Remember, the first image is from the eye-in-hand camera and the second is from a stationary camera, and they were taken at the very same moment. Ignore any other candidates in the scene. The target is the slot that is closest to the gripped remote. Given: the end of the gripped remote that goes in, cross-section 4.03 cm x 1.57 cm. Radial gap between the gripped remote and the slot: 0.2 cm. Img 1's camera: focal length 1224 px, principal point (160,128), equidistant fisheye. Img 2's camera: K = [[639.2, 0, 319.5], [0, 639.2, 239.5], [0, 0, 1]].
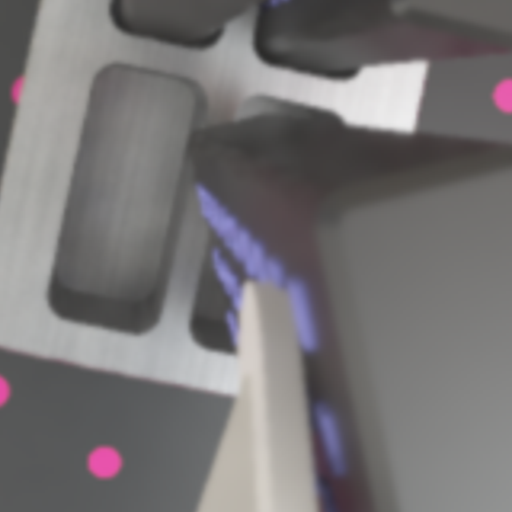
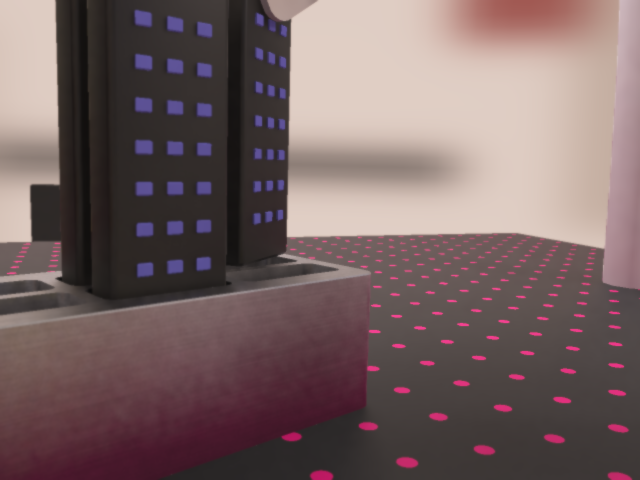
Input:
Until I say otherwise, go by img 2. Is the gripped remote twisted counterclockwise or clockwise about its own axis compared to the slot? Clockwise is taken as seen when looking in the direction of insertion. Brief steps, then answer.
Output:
Across its tip, its midline runs from (234,257) to (263,259)
Matched to the slot, that would run from (239,256) to (259,260)
So it's rolled about 26° counterclockwise
So: counterclockwise
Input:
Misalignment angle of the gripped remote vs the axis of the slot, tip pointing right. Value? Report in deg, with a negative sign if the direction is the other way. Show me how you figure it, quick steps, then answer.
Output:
Tip at (249,258)
50 mm back along its center line: (250,130)
If it were straight, that would be at (250,130)
The difference has a component of 0.0 px left
At about 2.6 px/mm, that's 0.0 / 2.6 = 0.0 mm
Its rear end leans asin(0.0 / 50) = 0° that way
So: 0
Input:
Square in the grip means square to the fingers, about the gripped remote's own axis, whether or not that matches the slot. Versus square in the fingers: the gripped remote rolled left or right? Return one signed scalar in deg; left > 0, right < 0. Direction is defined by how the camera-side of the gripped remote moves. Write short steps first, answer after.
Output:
Across its tip, its midline runs from (234,257) to (263,259)
Square in the fingers, that would run from (236,256) to (261,260)
So it's rolled about 13° right
So: -13
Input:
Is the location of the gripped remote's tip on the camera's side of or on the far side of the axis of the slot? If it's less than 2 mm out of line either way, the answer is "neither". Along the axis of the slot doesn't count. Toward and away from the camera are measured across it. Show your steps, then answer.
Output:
Tip at (249,258), slot at (243,262)
Gap along the axis ≈ 1.8 mm
Pushed straight in, it lands at (249,262)
Its miss has a component of 0.3 px towards the camera
Scale that way ≈ 0.41 px/mm
Offset = 0.3 / 0.41 = 0.7 mm
So: neither
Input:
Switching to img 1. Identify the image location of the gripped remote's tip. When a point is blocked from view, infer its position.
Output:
(257,238)
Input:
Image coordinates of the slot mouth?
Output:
(269,230)
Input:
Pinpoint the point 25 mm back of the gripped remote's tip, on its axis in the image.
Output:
(278,258)
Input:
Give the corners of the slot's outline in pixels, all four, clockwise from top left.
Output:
(240,89), (354,114), (296,368), (183,345)
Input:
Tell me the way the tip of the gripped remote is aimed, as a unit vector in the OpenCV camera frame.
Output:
[-0.04, -0.03, 1.00]
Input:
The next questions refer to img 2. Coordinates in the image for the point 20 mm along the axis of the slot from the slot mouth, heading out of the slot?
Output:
(243,212)
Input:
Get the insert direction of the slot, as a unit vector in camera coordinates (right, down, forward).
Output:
[-0.03, 0.99, 0.12]
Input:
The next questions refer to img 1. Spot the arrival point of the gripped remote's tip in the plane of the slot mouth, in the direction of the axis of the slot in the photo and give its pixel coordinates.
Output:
(256,237)
